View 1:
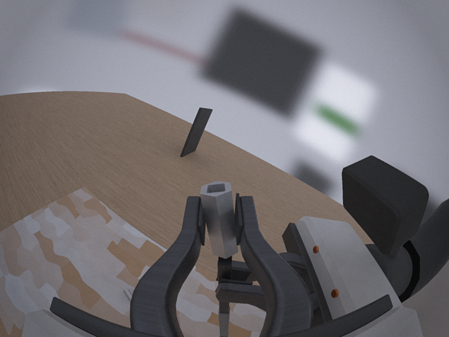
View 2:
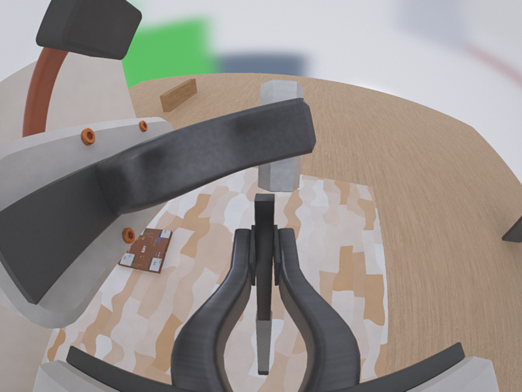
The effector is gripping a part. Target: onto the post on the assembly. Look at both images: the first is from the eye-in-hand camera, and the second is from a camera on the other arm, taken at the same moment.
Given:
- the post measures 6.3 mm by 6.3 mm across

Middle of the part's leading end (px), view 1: (225, 248)
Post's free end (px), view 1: (224, 260)
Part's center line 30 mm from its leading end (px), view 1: (216, 193)
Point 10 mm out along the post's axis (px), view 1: (225, 245)
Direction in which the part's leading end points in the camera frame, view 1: [0.11, 0.93, 0.34]
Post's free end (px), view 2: (264, 197)
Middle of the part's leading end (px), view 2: (278, 187)
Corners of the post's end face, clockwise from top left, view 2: (255, 193), (274, 193), (274, 201), (254, 200)
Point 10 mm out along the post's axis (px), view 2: (264, 166)
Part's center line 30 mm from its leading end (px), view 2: (282, 91)
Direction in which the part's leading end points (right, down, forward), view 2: [-0.03, 0.97, 0.26]
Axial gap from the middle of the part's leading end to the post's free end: 3.1 mm
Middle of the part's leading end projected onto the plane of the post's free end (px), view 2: (278, 197)
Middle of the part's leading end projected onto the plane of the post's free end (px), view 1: (225, 253)

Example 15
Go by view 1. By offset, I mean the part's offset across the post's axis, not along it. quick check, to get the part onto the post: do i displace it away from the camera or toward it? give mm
toward the camera, 4.4 mm

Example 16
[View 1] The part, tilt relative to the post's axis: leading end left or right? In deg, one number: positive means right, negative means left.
+7

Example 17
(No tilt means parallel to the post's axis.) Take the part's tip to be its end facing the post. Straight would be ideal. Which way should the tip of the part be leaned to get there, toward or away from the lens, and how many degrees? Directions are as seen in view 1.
Away from the lens, 2°

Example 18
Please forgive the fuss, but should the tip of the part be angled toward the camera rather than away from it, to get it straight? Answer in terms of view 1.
No

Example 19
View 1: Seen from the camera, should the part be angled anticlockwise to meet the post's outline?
No

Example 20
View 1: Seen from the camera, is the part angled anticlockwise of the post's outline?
Yes
